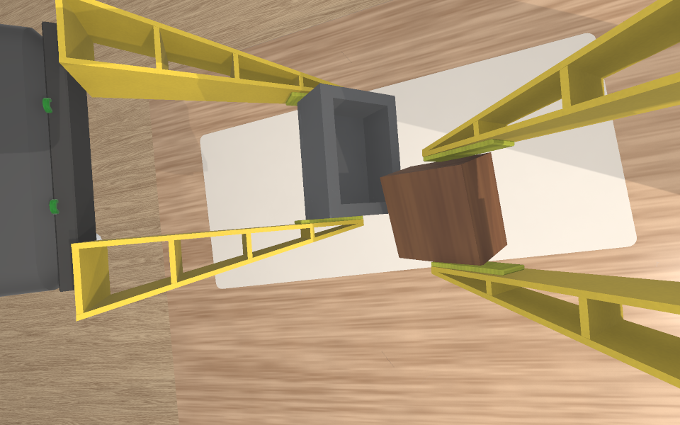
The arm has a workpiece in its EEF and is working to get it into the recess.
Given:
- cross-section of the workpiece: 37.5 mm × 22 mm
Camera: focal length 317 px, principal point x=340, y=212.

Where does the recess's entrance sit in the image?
x=365, y=152
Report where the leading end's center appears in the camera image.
x=405, y=211
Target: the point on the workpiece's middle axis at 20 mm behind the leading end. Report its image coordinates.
x=442, y=209
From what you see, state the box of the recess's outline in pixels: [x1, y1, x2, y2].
[332, 97, 394, 204]
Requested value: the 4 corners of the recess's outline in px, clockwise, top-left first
x=332, y=97, x=387, y=105, x=394, y=201, x=340, y=204
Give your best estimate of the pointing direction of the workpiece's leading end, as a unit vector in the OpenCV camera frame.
[-0.62, 0.03, 0.79]
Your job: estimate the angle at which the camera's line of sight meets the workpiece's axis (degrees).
50
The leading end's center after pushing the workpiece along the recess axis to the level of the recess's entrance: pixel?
x=400, y=211
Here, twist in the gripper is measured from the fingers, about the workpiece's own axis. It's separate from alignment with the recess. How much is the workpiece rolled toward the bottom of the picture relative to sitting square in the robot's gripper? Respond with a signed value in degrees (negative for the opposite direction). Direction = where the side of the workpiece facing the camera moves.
15
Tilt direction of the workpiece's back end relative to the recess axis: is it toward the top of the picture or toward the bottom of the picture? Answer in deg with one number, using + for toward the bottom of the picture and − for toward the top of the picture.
3
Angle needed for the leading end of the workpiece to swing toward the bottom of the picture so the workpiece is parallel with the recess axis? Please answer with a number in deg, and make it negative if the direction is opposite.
3
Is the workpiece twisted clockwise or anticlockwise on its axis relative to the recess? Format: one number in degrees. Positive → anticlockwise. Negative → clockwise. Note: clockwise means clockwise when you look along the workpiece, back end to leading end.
15
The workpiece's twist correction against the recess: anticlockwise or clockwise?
The twist correction is clockwise.
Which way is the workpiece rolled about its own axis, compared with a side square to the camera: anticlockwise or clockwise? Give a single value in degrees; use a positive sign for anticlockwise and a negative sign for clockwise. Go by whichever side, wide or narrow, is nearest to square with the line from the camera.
16
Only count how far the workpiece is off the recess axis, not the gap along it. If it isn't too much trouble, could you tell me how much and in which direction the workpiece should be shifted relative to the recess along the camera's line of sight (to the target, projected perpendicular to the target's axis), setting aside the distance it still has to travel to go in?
13.8 mm toward the camera
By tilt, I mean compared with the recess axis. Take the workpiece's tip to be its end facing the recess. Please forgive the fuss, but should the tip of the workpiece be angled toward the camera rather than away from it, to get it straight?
No
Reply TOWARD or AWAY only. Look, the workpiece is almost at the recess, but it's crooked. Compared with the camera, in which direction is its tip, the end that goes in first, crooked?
TOWARD
